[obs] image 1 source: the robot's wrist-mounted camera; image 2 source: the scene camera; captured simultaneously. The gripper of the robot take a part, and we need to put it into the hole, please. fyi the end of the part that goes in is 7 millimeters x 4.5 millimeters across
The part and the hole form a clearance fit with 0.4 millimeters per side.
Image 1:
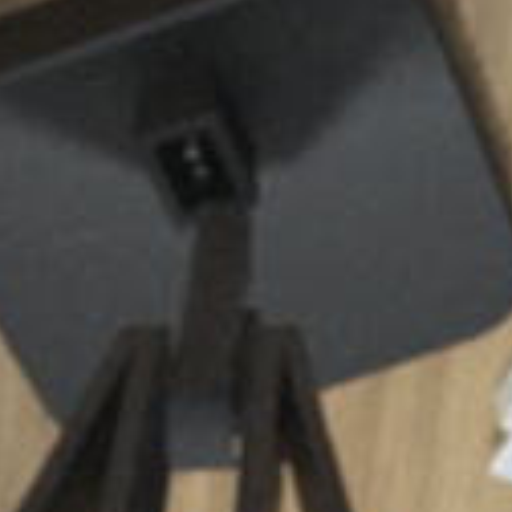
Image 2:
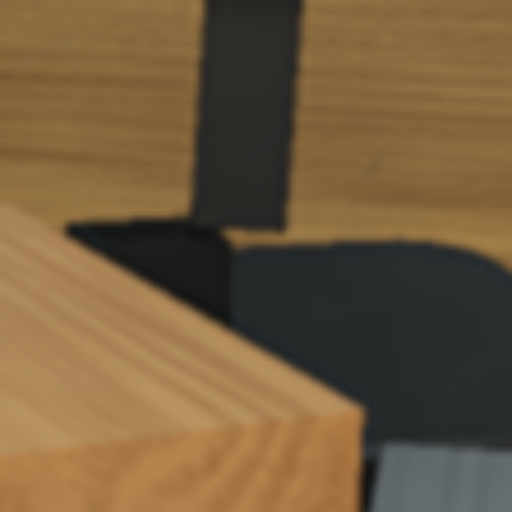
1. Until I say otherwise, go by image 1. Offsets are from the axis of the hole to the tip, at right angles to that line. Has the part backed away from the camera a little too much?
Yes
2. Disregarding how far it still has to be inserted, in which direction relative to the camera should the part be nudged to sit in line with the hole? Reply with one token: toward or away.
toward
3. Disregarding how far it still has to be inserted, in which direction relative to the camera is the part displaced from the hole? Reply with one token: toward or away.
away
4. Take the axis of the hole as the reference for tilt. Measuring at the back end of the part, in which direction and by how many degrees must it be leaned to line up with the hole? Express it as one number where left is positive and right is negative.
-4°
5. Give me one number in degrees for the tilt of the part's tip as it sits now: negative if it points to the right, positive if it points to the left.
-4°
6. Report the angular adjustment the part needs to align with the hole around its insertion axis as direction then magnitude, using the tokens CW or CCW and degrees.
CCW 20
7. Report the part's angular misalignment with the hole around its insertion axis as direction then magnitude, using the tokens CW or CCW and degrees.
CW 20
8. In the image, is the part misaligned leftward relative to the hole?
No
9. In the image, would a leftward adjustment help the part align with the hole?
Yes
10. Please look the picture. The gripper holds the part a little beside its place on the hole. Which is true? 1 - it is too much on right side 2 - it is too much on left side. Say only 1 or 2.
1
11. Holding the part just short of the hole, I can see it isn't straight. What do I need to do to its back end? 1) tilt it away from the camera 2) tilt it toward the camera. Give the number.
2
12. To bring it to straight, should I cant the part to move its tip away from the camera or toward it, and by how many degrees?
Tip away from the camera, 2°
